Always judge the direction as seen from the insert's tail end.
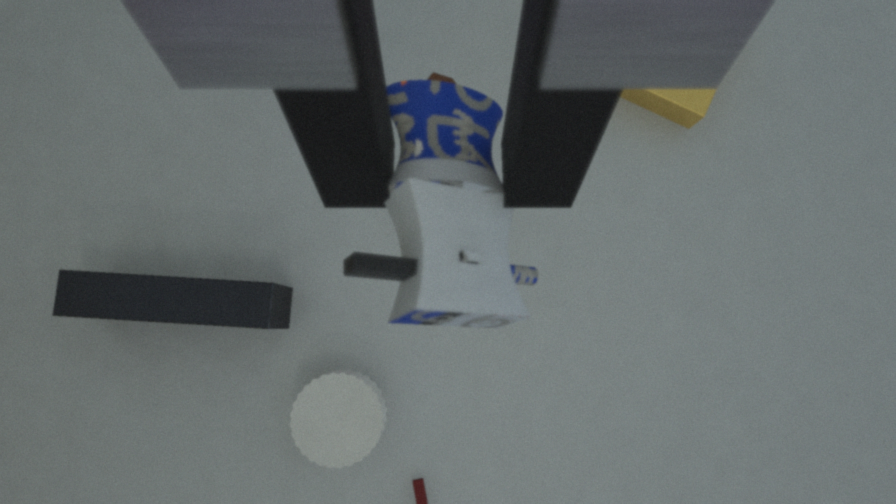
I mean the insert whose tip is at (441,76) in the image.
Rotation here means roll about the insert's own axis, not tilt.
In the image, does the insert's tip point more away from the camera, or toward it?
Away
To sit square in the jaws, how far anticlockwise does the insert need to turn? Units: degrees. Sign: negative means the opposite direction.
31.9
